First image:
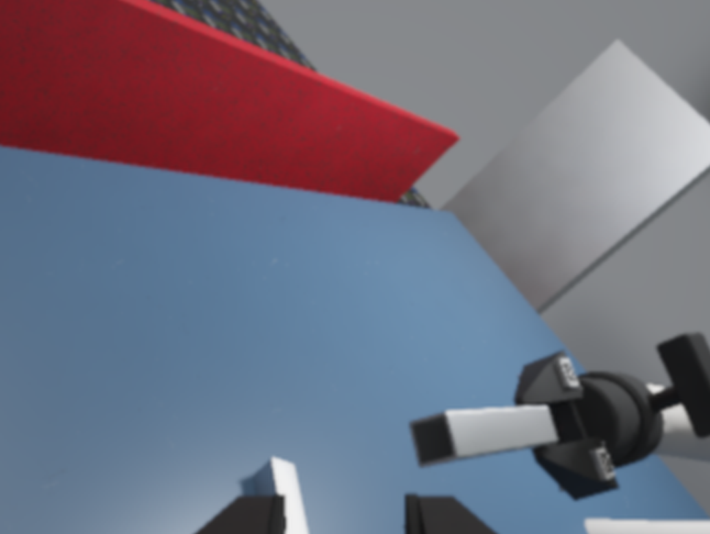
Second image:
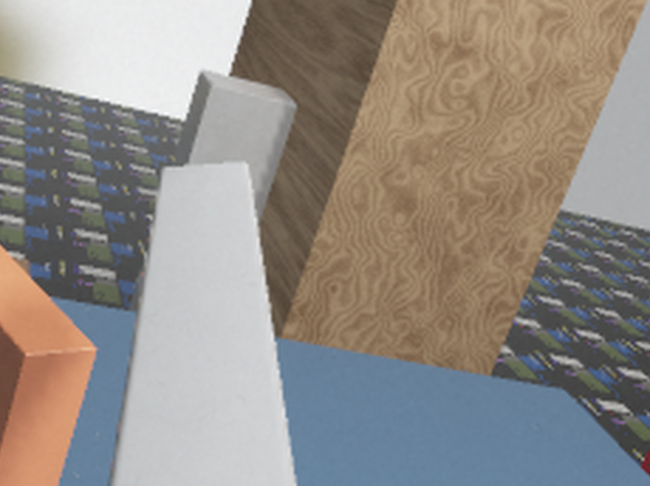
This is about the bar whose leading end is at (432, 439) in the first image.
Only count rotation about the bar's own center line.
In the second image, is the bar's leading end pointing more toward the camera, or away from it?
Away
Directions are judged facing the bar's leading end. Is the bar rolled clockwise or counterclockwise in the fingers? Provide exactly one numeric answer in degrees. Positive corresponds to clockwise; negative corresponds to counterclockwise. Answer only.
+4
